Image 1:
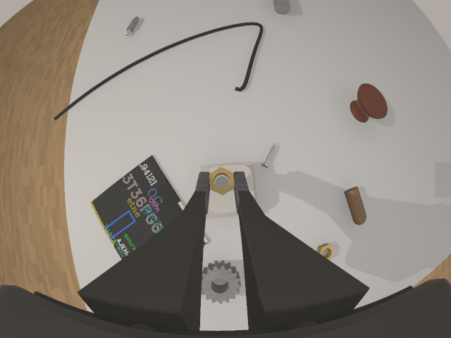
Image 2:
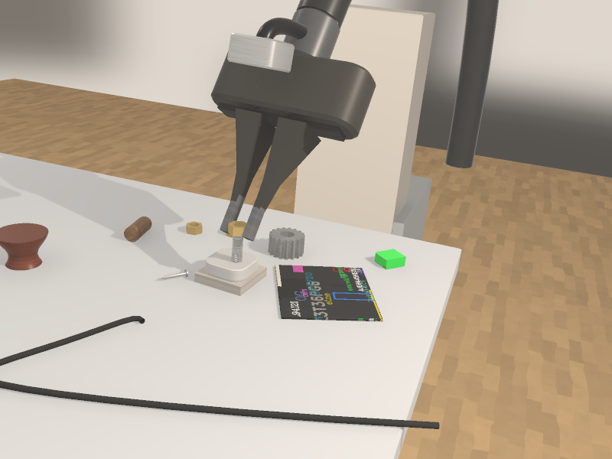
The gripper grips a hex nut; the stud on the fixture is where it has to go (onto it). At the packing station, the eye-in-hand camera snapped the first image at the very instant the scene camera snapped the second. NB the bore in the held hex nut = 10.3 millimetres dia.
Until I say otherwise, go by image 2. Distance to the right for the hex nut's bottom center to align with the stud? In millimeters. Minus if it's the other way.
0
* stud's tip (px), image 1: [221, 182]
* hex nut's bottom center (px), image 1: [221, 182]
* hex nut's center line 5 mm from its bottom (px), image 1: [221, 181]
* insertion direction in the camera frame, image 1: [-0.01, 0.17, 0.98]
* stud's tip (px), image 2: [237, 236]
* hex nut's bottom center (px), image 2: [238, 233]
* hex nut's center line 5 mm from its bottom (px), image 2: [238, 228]
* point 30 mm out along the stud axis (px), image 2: [239, 205]
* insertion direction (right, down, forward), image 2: [-0.09, 0.92, 0.38]
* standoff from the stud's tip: 3 mm
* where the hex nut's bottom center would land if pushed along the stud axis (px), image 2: [238, 236]
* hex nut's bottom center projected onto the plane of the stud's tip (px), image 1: [221, 182]
